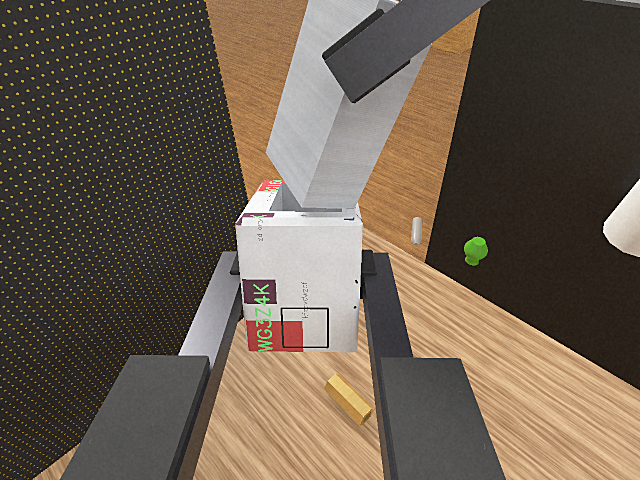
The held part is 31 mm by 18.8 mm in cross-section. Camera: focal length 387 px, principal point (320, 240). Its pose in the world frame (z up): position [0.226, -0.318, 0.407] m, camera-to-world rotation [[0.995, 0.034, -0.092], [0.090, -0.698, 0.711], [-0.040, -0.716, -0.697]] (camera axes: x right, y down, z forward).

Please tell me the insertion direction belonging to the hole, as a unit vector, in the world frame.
[0.00, -0.37, -0.93]
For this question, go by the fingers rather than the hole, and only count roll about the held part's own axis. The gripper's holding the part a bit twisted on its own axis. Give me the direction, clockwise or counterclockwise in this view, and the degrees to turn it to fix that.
Clockwise, 31.0°
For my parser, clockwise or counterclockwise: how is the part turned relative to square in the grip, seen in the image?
counterclockwise
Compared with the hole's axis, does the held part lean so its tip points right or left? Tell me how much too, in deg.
left, 19.0°
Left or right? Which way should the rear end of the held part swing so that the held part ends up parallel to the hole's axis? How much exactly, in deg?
left, 19.0°
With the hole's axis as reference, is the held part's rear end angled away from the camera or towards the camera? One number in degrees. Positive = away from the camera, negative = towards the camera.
-14.3
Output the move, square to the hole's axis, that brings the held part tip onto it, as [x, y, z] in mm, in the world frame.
[-0.4, 7.0, -2.8]
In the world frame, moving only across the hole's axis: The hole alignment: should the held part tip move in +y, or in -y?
+y
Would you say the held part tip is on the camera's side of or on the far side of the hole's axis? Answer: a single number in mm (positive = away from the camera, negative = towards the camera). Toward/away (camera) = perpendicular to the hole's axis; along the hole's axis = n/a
-7
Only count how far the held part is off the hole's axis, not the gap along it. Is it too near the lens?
Yes
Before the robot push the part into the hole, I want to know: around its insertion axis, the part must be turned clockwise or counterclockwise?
Clockwise
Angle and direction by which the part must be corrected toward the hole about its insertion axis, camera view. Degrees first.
29.8° clockwise
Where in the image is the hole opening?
(309, 195)
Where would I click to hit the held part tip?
(308, 180)
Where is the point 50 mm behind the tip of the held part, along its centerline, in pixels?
(370, 11)
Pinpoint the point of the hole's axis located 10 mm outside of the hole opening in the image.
(309, 166)
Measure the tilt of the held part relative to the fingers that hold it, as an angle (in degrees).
35.5°
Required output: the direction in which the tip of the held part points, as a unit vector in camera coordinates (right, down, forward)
[-0.33, 0.76, 0.56]
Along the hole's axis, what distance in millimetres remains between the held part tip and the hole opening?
7 mm
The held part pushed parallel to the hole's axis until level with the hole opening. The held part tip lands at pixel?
(308, 201)
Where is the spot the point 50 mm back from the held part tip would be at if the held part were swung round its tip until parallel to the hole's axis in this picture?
(305, 1)
